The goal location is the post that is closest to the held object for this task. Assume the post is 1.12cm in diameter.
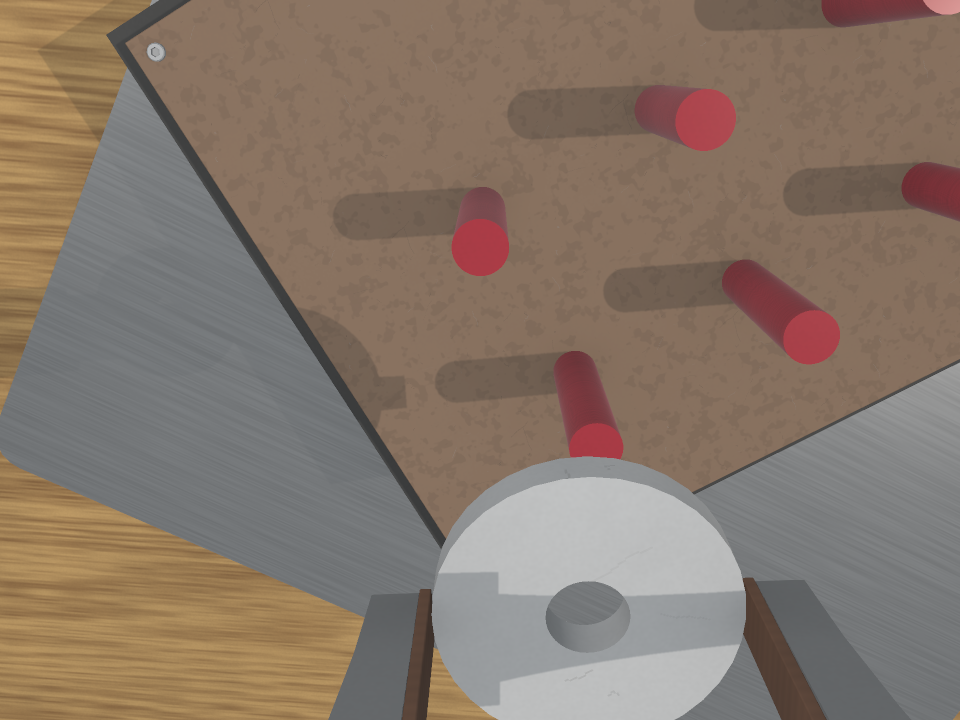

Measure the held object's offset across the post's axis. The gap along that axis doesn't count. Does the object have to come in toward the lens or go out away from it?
out

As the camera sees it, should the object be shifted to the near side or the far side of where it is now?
the far side

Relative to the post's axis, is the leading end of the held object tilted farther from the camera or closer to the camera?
Closer

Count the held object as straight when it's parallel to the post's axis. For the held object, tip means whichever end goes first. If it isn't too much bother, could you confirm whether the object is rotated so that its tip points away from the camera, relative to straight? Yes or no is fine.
No

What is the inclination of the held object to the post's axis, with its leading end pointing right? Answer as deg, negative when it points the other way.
+2

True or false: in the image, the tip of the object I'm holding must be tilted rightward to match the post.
False
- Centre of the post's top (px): (596, 448)
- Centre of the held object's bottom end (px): (584, 591)
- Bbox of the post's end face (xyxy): [569, 423, 623, 473]
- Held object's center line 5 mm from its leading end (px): (587, 610)
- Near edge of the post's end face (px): (590, 423)
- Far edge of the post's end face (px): (601, 472)
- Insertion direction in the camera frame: [0.01, -0.30, 0.95]
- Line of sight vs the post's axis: 23°
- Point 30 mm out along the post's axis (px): (614, 514)
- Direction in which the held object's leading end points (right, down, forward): [0.03, -0.34, 0.94]
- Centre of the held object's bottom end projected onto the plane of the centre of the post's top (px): (558, 448)
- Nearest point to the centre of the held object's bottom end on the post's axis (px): (636, 591)
